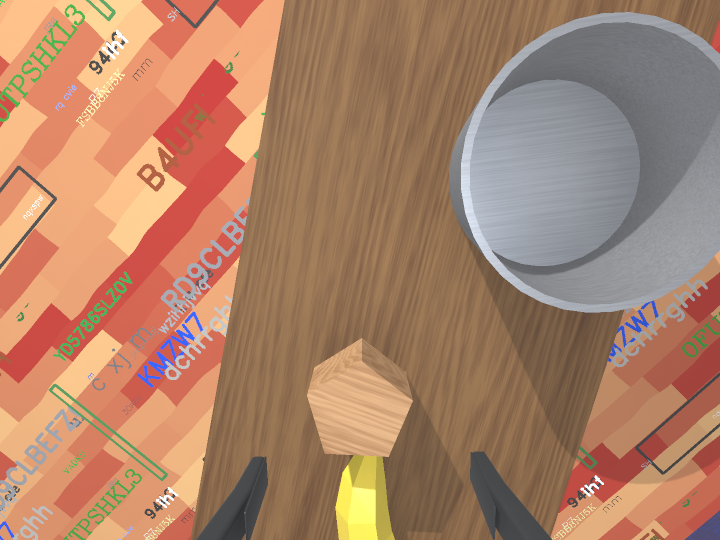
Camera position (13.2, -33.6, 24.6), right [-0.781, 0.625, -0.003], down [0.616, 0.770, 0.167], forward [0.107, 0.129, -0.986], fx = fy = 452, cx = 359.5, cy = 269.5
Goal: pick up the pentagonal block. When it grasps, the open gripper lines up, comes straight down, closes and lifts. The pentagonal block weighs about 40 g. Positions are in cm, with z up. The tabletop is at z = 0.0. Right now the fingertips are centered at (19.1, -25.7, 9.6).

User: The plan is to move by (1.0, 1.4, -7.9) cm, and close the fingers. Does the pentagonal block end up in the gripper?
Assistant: Yes

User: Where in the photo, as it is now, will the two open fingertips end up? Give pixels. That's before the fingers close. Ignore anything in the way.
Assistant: (300, 410) and (436, 406)
